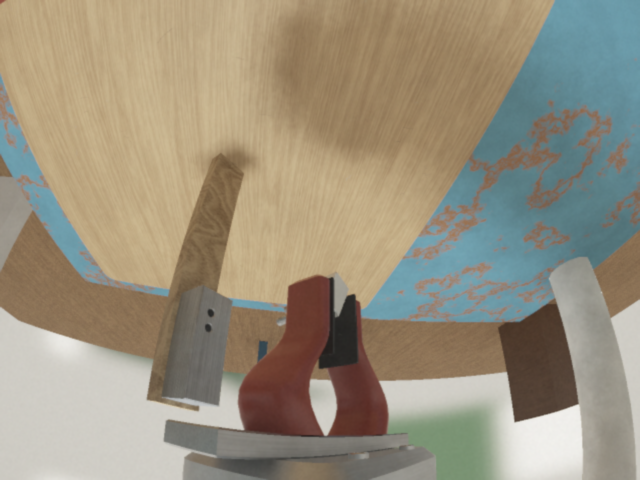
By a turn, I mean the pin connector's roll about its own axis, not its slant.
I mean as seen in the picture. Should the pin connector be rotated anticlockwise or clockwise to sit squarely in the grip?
Anticlockwise
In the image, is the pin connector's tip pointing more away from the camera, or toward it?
Away
